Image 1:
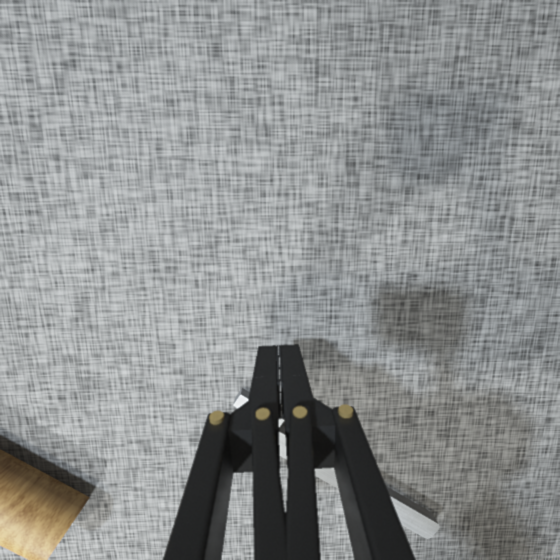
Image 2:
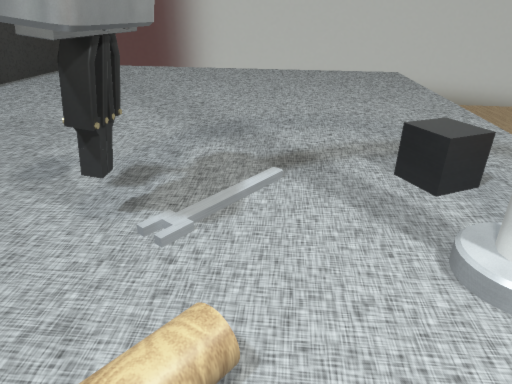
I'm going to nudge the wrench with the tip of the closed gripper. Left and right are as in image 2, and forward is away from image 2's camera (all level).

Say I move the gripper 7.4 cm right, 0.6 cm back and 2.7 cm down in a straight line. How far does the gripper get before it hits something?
All the way
